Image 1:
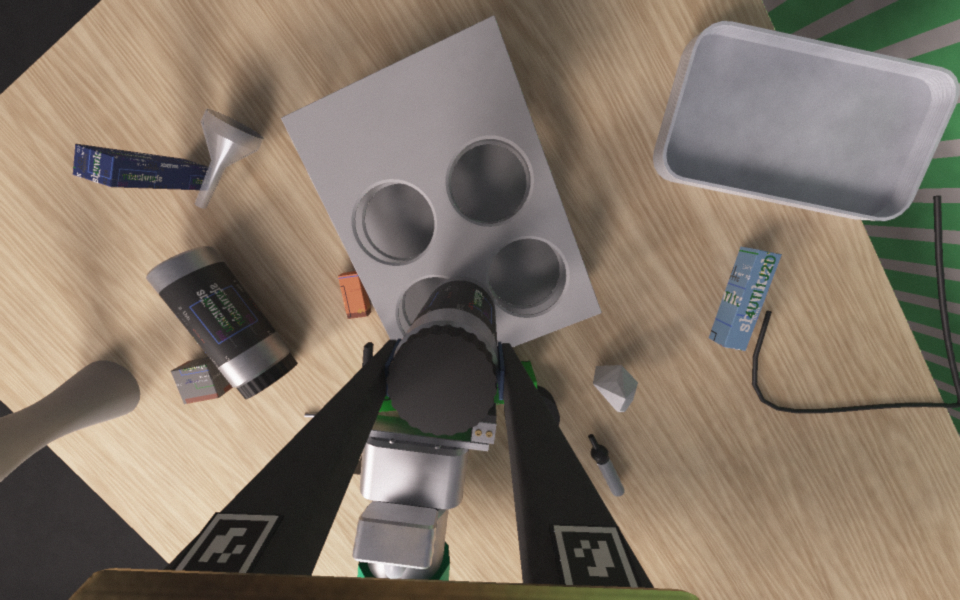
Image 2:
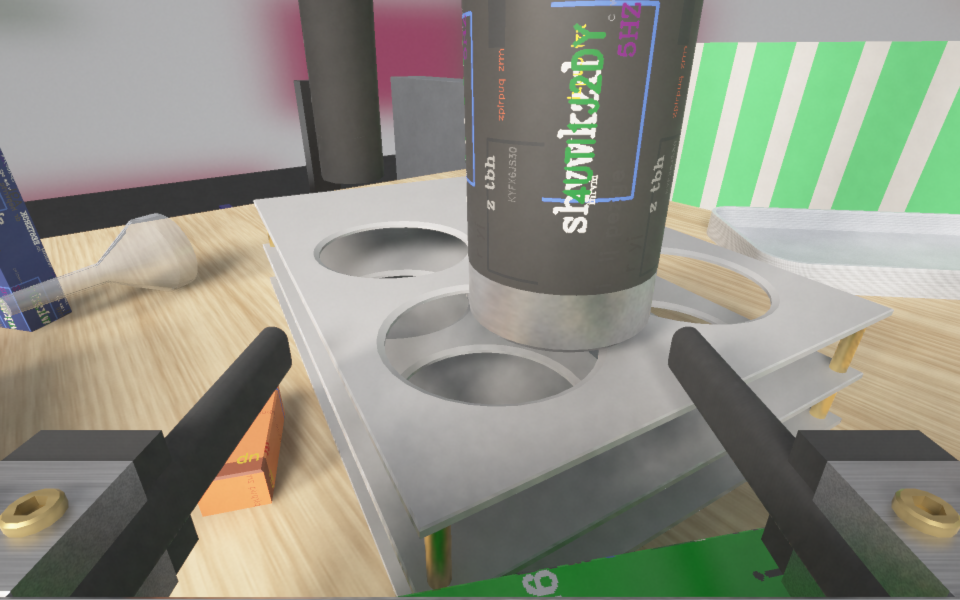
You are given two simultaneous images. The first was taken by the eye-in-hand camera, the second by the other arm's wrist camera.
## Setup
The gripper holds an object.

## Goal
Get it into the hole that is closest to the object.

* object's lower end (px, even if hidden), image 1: (461, 308)
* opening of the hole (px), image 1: (436, 314)
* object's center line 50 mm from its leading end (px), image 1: (455, 330)
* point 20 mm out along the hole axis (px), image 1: (432, 323)
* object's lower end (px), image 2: (556, 308)
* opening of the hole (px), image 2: (491, 331)
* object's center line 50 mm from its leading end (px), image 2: (569, 125)
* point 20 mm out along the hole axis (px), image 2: (493, 265)
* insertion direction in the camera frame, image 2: [-0.01, 0.89, 0.46]
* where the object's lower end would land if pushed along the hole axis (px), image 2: (555, 318)
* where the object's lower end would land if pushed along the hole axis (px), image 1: (461, 307)
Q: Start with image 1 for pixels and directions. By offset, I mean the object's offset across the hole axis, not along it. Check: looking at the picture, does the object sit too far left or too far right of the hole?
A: Too far right
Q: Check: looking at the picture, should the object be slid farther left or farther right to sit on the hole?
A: Farther left
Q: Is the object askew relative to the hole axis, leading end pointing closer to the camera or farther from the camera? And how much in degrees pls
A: 0°
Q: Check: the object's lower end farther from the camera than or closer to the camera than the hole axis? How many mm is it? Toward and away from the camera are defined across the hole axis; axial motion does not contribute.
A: closer, 11 mm
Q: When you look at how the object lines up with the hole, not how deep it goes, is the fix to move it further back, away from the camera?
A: Yes
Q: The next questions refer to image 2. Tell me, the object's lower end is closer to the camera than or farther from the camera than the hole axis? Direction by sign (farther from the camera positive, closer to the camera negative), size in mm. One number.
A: +10
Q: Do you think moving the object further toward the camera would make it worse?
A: No
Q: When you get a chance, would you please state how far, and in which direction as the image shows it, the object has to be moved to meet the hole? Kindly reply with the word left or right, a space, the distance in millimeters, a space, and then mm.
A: left 18 mm
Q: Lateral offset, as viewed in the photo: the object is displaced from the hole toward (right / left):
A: Right
